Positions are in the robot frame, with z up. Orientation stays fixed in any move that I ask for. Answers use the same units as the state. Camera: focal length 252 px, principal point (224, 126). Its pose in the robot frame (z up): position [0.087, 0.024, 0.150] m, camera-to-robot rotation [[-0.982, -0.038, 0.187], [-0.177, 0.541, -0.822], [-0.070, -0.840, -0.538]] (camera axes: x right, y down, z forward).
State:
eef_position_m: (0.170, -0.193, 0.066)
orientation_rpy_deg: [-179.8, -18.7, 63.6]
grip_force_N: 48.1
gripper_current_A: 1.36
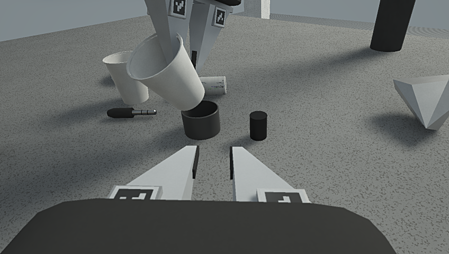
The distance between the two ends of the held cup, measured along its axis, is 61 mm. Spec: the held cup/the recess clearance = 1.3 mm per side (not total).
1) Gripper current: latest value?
1.36 A
